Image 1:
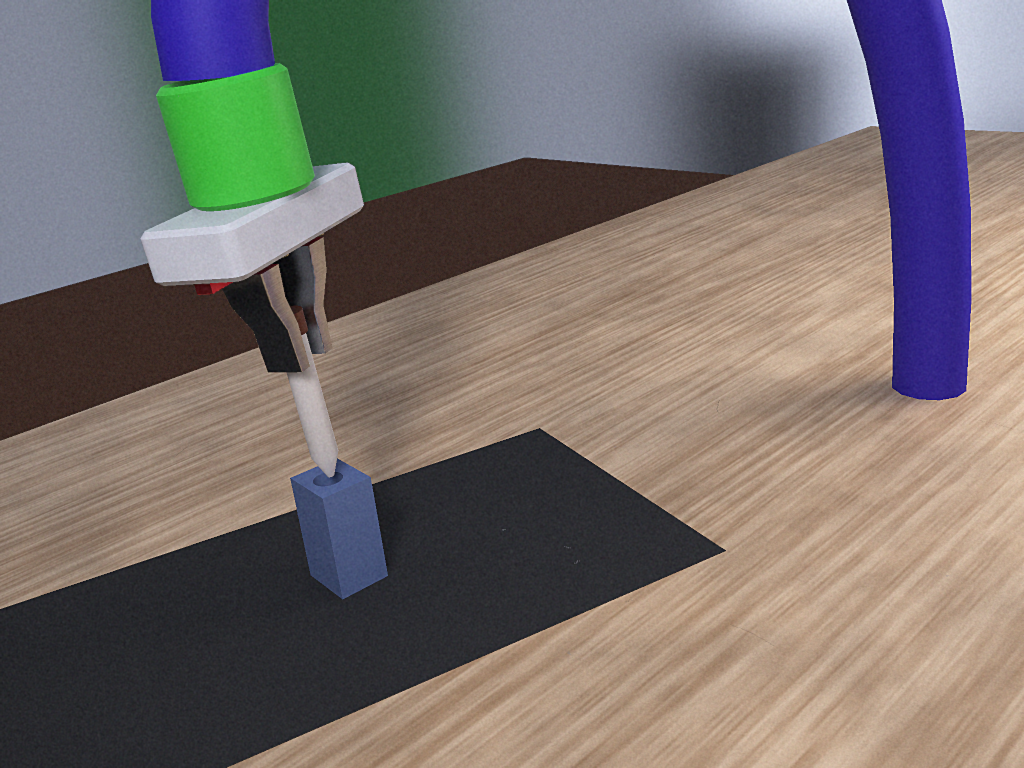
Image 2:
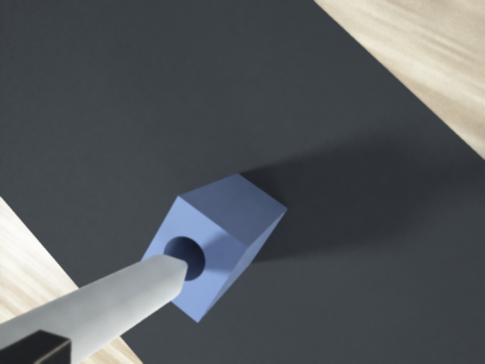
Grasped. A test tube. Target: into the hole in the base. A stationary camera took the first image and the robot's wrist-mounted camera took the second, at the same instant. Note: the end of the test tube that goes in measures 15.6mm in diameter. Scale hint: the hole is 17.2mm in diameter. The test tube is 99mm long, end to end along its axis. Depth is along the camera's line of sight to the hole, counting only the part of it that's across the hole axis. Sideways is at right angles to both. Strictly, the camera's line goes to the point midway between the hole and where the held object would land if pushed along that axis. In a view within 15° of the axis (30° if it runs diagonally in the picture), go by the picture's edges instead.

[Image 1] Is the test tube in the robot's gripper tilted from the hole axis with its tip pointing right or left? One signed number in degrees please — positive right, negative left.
4

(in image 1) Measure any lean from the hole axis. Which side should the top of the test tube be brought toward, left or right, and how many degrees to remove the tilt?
Right, 4°

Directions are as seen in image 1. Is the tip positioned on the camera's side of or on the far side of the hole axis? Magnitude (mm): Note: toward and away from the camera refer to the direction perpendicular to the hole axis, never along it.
Camera's side, 0.6 mm

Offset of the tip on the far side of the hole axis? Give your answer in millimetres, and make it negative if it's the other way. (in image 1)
-0.6

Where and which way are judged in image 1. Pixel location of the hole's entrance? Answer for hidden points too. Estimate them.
(327, 478)

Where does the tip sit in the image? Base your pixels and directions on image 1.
(330, 475)

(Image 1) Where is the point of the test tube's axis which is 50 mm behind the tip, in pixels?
(308, 396)

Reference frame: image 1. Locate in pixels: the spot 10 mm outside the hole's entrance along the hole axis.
(324, 463)

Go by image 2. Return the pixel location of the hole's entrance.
(183, 258)

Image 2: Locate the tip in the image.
(182, 265)

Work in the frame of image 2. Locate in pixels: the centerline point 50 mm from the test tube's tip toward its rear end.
(85, 320)

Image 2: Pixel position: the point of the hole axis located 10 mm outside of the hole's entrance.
(170, 268)

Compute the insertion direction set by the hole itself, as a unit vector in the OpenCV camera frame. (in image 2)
[0.32, -0.15, 0.94]

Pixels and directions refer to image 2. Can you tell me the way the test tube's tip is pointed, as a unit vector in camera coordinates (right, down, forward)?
[0.34, -0.08, 0.94]

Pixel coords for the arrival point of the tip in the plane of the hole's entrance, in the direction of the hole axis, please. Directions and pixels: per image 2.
(185, 264)

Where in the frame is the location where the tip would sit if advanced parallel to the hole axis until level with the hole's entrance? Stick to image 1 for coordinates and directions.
(331, 478)
